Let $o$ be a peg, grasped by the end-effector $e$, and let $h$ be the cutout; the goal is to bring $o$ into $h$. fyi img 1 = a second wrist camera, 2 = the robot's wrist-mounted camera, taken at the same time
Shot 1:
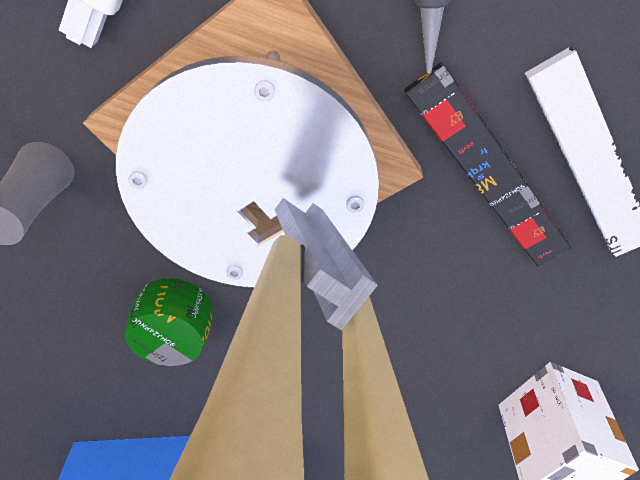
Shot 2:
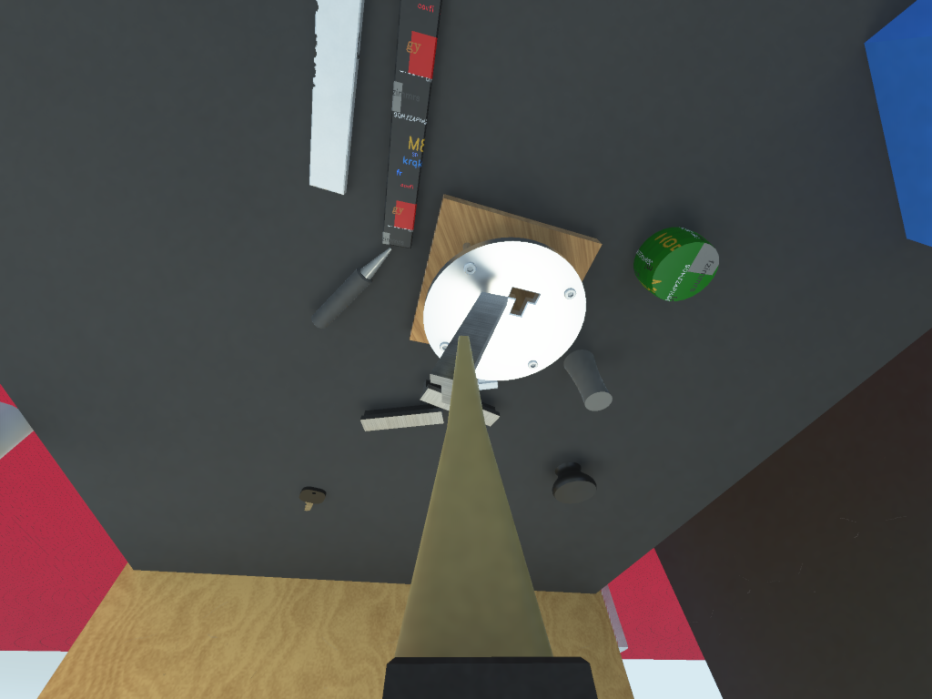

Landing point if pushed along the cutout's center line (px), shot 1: (296, 199)
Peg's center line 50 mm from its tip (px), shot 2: (461, 365)
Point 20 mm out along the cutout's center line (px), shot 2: (527, 322)
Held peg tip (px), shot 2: (493, 305)

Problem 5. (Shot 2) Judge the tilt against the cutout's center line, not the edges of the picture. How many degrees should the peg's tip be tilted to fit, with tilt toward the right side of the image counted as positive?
-21°

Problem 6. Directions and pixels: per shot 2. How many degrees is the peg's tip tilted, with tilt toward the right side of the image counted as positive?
21°
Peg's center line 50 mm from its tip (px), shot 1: (323, 267)
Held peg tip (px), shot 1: (294, 214)
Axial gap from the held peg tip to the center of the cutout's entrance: 9.6 mm
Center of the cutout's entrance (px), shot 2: (520, 303)

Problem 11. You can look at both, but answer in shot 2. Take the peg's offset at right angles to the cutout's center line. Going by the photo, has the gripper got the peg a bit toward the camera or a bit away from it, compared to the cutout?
A bit toward the camera, 9.4 mm.

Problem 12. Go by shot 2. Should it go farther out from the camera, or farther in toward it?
Farther out from the camera, 9.4 mm.
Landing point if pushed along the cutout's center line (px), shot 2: (491, 297)
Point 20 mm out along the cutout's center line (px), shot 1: (254, 255)

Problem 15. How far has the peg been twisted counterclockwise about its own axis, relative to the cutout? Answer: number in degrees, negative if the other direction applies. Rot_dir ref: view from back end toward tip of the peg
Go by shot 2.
15
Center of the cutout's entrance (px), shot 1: (260, 221)
